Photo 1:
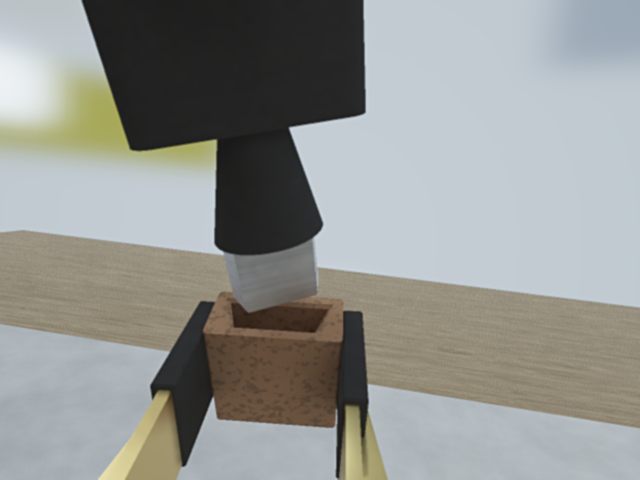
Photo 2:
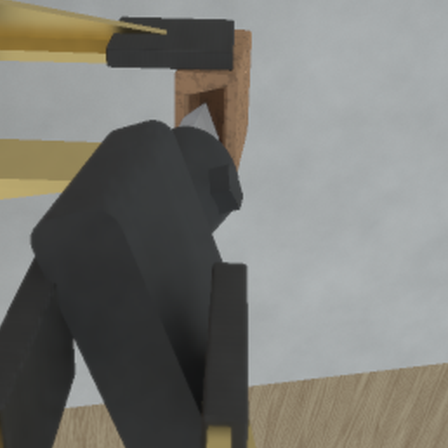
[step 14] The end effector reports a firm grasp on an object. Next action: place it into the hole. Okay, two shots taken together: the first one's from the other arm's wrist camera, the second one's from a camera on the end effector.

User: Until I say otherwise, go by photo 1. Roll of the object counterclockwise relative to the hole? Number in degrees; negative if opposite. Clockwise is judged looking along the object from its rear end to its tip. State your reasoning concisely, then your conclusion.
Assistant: Across its tip, its midline runs from (239, 306) to (318, 286)
Matched to the hole, that would run from (240, 297) to (320, 295)
So it's rolled about 21° counterclockwise
So: +21
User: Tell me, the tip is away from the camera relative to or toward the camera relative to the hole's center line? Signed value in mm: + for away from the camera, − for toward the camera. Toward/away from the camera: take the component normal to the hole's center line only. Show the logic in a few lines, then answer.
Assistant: Photo 1: tip at (280, 296), hole at (276, 315)
Photo 2: tip at (208, 144), hole at (205, 133)
Let g be the gap along the axis, d the offset away from photo 1's camera, and s the offset to the right in photo 1
s ≈ 1.1 mm
In photo 1 it looks 5.1 mm out along the axis: 0.75 g + 0.66 d = 5.1
In photo 2 it looks 2.0 mm across the axis (right is positive): 0.9 d + 0.43 s = 2.0
Solving: g = 5.3 mm, d = 1.7 mm
So: +1.7
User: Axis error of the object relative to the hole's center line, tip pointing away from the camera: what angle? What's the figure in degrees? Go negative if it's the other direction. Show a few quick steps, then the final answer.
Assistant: If it were straight, the object would be seen about 51° from end-on
It's seen about 52° from end-on
Its rear end leans 52 - 51 = 1° away from the camera, so its tip points toward the camera
So: -1
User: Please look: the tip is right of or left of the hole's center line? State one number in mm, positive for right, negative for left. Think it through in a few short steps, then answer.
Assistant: Tip at (280, 296), hole at (276, 315)
Gap along the axis ≈ 5.3 mm
Pushed straight in, it lands at (280, 310)
Its miss has a component of 3.8 px right
Scale that way ≈ 3.53 px/mm
Offset = 3.8 / 3.53 = 1.1 mm
So: +1.1
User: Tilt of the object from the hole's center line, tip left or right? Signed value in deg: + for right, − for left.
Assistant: +6
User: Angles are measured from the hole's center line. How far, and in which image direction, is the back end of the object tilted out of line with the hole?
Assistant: 6° to the left
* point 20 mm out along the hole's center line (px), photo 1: (275, 255)
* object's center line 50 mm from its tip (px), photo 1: (250, 115)
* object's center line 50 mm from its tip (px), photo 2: (171, 233)
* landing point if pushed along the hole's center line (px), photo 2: (211, 136)
